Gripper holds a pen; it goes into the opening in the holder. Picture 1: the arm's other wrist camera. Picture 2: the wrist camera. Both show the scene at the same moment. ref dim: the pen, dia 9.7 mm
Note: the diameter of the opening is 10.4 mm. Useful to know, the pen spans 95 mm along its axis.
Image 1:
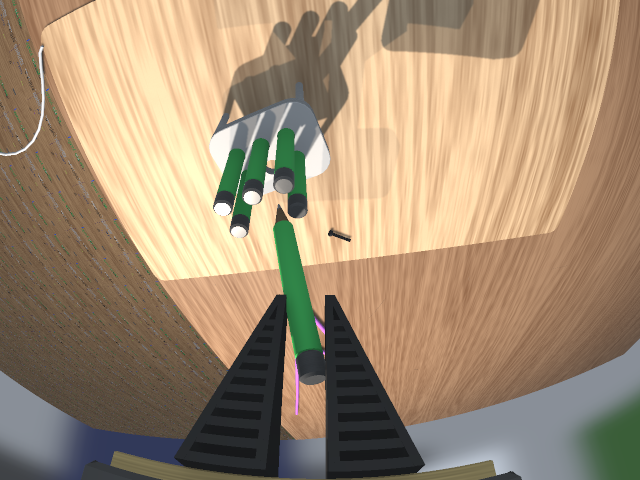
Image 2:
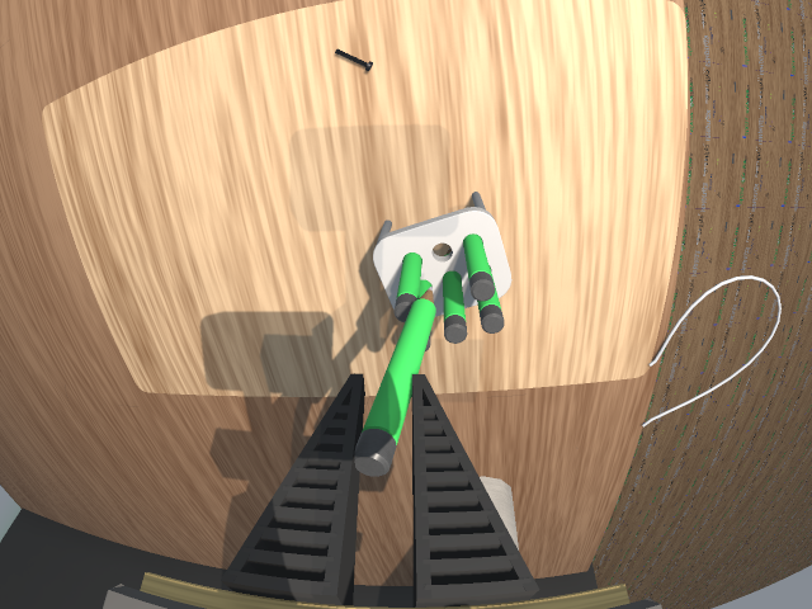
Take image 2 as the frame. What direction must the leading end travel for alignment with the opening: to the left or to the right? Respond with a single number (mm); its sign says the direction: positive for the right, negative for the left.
5.2
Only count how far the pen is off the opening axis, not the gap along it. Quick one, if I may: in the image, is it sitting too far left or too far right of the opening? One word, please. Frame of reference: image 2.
left
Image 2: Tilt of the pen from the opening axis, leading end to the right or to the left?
Right
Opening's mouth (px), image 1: (272, 167)
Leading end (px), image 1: (278, 204)
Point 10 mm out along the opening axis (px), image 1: (271, 176)
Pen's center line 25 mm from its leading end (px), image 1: (284, 236)
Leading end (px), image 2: (431, 287)
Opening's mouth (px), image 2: (442, 252)
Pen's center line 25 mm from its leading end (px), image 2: (420, 318)
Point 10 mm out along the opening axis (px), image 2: (442, 260)
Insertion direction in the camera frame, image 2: [0.06, -0.49, 0.87]
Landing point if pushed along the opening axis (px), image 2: (432, 252)
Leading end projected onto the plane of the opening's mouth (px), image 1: (280, 166)
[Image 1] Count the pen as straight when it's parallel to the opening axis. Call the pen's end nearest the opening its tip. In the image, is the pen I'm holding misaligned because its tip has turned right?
No
